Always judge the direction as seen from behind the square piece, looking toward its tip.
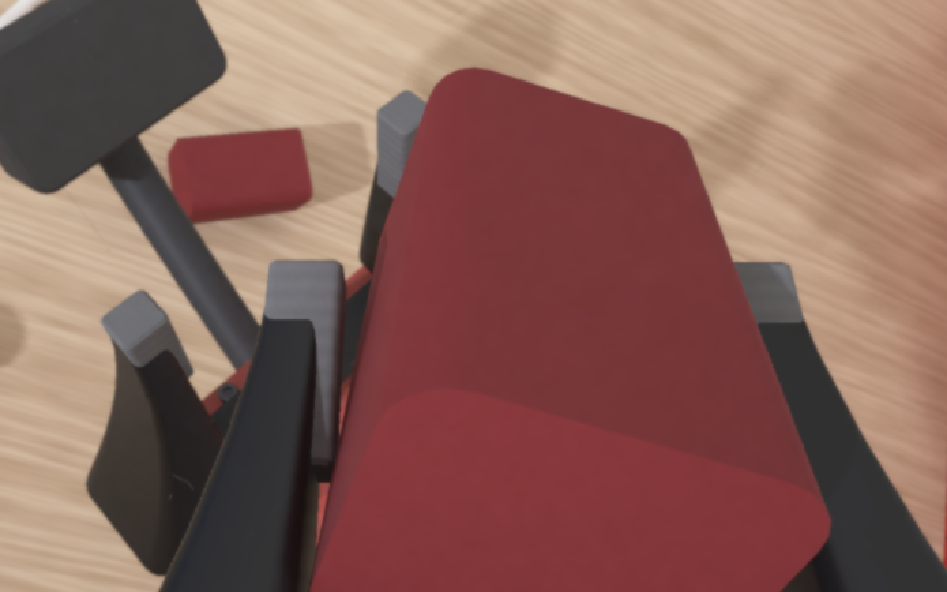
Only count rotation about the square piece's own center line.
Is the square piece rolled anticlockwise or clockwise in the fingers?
Clockwise
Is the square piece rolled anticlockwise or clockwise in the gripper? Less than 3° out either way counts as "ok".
Clockwise
